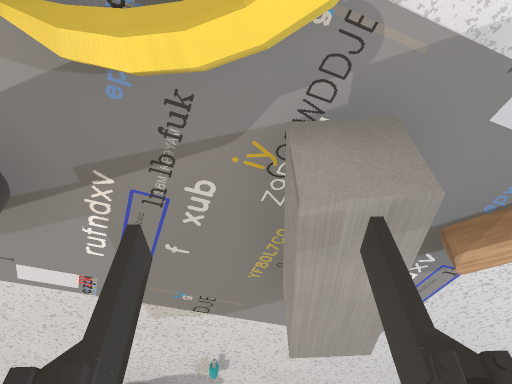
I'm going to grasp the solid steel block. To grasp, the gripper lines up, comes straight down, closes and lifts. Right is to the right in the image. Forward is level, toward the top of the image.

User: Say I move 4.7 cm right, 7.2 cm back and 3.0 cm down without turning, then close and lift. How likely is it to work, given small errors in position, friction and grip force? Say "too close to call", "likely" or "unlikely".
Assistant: too close to call

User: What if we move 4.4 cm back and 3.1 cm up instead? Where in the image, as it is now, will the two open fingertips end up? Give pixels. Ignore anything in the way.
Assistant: (154, 363) and (361, 356)

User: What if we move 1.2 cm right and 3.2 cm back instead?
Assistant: (187, 284) and (375, 277)
